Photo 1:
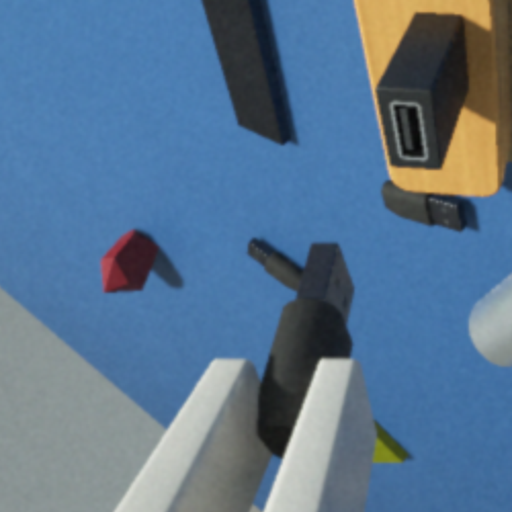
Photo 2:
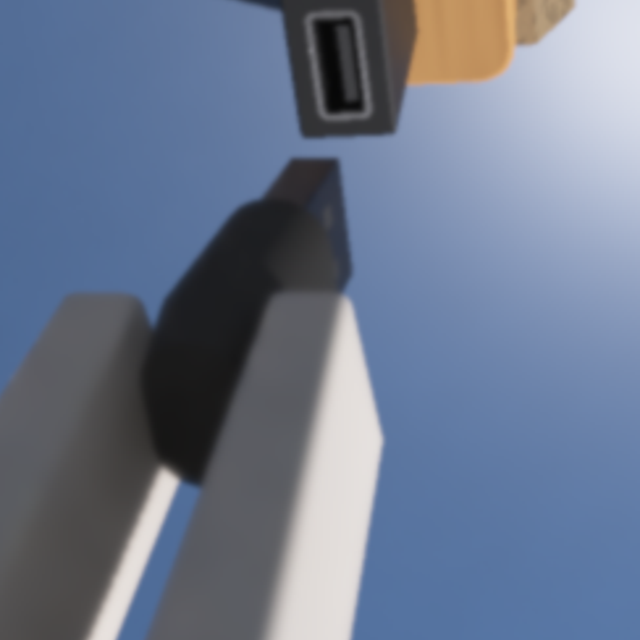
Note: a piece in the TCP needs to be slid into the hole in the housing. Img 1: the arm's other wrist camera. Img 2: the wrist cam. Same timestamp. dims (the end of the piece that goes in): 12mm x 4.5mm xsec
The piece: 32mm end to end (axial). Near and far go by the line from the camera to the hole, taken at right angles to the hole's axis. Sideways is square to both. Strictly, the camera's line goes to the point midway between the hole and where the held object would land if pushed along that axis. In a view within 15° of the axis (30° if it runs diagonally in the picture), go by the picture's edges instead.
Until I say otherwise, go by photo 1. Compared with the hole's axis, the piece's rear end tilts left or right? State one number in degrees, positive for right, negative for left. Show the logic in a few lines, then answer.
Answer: Leading end at (334, 266)
30 mm back along its center line: (293, 432)
If it were straight, that would be at (264, 422)
The difference has a component of 30.6 px right
At about 7.61 px/mm, that's 30.6 / 7.61 = 4.0 mm
Its rear end leans asin(4.0 / 30) = 8° that way, so its leading end points left
Final answer: 8

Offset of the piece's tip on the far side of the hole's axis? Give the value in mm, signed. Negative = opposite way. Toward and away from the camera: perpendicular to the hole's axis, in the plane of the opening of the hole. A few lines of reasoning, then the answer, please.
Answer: Photo 1: leading end at (334, 266), hole at (409, 131)
Photo 2: leading end at (322, 216), hole at (339, 66)
Let g be the gap along the axis, d the offset away from photo 1's camera, and s the offset to the right in photo 1
s ≈ -2.8 mm
In photo 1 it looks 25.3 mm out along the axis: 0.61 g + 0.79 d + 0.01 s = 25.3
In photo 2 it looks 13.5 mm out along the axis: 0.41 g - 0.91 d - 0.06 s = 13.5
Solving: g = 38.2 mm, d = 2.6 mm
Final answer: 2.6

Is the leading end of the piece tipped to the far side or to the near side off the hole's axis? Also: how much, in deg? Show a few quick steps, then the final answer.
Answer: Leading end at (334, 266)
30 mm back along its center line: (293, 432)
If it were straight, that would be at (264, 422)
The difference has a component of 1.8 px to the far side
At about 3.29 px/mm, that's 1.8 / 3.29 = 0.5 mm
Its rear end leans asin(0.5 / 30) = 1° that way, so its leading end points to the near side
Final answer: near side, 1 deg
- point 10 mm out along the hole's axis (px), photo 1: (397, 161)
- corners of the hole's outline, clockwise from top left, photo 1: (392, 103), (417, 105), (425, 158), (402, 156)
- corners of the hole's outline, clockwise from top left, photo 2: (310, 17), (354, 15), (367, 113), (324, 115)
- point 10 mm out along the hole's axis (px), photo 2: (327, 101)
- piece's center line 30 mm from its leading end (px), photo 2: (207, 401)
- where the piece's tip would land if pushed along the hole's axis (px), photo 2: (369, 57)
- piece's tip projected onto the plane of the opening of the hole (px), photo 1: (392, 134)
